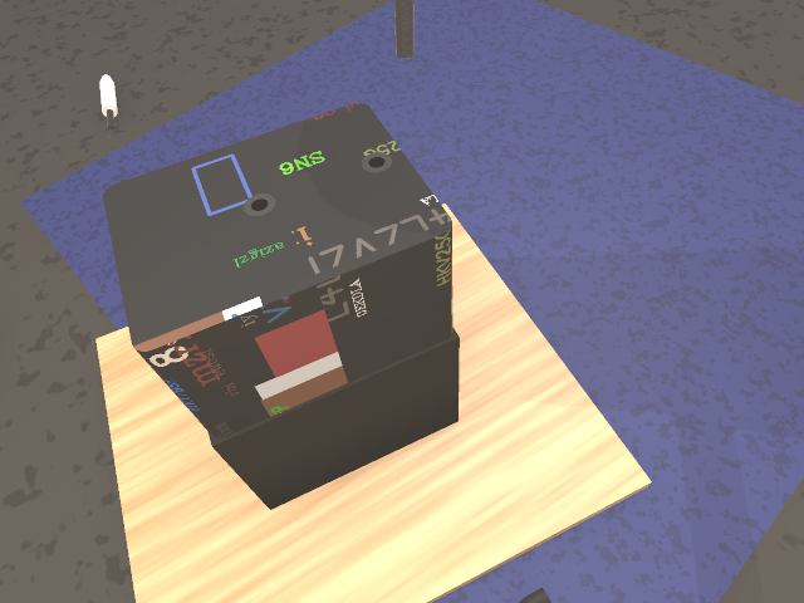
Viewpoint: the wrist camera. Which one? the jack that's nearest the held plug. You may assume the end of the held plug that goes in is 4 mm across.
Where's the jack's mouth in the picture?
(376, 162)

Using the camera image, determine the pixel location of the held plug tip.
(405, 55)

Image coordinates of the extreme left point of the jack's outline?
(368, 163)

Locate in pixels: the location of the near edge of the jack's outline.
(377, 167)

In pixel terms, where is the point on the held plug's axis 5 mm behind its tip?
(404, 33)

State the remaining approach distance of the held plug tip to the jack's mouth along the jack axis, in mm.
26 mm

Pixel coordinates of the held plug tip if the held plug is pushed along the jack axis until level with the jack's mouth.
(412, 149)

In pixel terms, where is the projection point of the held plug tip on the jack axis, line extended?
(363, 69)

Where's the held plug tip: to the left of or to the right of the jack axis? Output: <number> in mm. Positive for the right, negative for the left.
9

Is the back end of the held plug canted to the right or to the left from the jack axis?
Right

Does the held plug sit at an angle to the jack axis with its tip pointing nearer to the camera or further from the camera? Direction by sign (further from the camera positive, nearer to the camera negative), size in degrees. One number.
0

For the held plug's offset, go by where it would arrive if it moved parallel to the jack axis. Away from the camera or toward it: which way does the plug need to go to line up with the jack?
toward

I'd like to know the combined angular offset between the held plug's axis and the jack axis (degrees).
3
